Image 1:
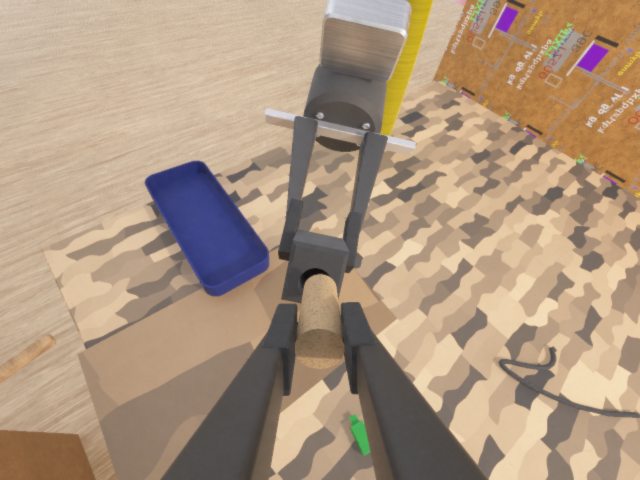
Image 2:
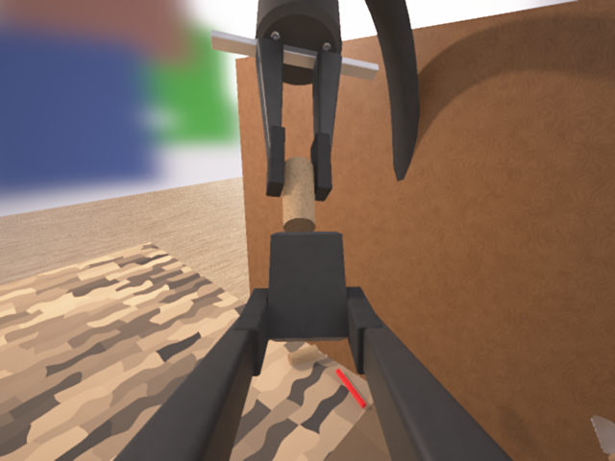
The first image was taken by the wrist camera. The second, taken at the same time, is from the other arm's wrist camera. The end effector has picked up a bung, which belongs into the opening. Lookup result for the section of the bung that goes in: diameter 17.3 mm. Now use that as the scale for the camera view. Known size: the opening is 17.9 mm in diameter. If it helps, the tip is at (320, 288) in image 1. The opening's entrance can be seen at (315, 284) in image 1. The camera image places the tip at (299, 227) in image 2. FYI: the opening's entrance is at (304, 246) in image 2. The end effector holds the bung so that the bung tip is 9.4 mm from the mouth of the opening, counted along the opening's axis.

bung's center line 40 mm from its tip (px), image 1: (319, 345)
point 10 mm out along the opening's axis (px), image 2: (304, 227)
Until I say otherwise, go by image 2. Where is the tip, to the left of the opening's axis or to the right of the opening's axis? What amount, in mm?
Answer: left, 2.3 mm
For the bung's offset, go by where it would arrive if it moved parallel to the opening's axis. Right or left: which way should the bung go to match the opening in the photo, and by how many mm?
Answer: Right, 2.3 mm
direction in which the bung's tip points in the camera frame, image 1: [0.01, -0.37, 0.93]
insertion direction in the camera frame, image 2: [0.02, 0.92, -0.40]
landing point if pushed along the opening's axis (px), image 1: (320, 282)
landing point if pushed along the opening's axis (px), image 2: (299, 245)
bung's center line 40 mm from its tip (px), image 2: (297, 171)
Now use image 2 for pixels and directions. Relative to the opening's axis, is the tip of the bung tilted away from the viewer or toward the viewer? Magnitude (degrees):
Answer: toward, 11°
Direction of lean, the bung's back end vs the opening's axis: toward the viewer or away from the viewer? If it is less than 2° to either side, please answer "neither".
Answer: away
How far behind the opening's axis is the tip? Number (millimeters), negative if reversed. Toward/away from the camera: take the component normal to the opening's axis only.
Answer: -1.3
